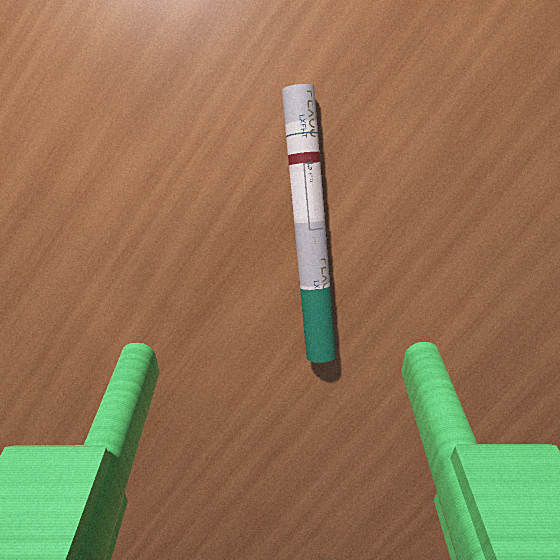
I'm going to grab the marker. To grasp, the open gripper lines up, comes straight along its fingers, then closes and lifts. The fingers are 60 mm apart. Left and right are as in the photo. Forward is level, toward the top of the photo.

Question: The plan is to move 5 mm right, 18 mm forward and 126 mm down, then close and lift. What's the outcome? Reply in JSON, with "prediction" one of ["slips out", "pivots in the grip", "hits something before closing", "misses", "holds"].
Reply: {"prediction": "holds"}

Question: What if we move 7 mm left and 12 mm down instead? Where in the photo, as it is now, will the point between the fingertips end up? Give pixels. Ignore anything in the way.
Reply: [255, 343]

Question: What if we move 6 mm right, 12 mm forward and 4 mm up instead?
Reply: [306, 317]

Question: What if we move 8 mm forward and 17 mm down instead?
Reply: [280, 311]

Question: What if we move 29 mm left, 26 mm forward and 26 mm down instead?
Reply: [182, 242]

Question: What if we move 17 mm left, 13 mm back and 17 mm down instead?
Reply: [221, 380]

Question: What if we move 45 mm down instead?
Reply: [280, 311]

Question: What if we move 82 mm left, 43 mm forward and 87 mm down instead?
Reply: [87, 188]

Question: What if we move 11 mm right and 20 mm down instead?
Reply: [317, 333]
